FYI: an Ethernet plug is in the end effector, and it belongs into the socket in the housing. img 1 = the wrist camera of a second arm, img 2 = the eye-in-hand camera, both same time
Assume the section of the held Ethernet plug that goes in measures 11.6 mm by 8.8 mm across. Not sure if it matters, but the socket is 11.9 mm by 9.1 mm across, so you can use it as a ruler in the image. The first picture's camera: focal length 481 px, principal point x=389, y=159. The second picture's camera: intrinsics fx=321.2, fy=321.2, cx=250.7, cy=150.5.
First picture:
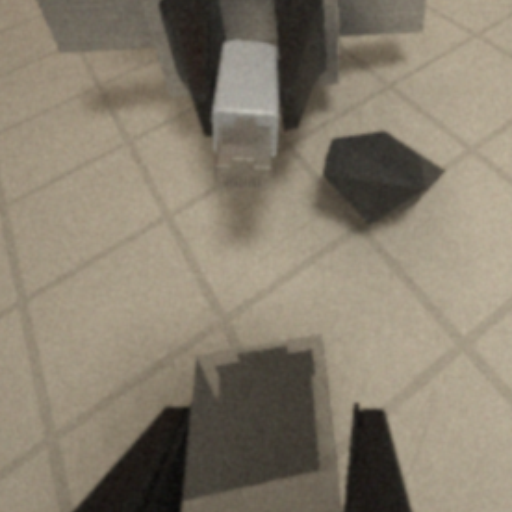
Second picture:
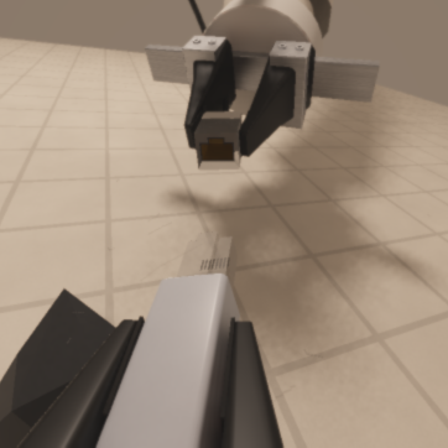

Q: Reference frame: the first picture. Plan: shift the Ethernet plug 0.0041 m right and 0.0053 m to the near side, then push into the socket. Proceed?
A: Not yet. Turn the Ethernet plug 9° clockwise, as seen from its rear end. Then make that move, and push it straight in.

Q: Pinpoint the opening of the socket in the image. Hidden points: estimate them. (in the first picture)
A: x=267, y=371

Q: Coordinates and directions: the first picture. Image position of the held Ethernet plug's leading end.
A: x=242, y=178

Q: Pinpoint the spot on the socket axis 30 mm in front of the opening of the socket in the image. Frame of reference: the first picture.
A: x=264, y=215

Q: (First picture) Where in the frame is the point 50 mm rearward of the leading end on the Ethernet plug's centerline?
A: x=250, y=61

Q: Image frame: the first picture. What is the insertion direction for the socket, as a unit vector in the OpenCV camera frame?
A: [0.21, 0.65, -0.73]

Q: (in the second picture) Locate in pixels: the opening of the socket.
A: x=217, y=152

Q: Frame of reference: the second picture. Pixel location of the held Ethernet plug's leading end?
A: x=213, y=247

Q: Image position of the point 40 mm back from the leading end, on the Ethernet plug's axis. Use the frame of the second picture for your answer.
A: x=167, y=440

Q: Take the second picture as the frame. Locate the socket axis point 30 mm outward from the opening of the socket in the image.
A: x=203, y=197

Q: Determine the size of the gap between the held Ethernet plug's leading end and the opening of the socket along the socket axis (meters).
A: 0.0461 m

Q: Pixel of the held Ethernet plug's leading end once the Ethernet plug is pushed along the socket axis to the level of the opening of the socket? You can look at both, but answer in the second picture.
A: x=230, y=162

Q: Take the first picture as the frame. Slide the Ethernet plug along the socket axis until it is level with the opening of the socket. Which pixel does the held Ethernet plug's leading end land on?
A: x=238, y=391
